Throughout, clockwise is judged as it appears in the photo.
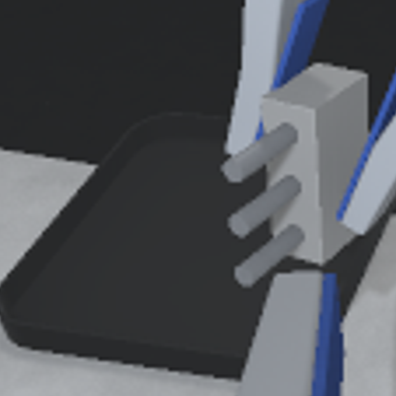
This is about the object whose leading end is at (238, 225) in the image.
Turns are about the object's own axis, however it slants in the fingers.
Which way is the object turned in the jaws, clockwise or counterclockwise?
Counterclockwise
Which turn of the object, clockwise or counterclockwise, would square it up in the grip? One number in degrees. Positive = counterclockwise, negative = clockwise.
-22
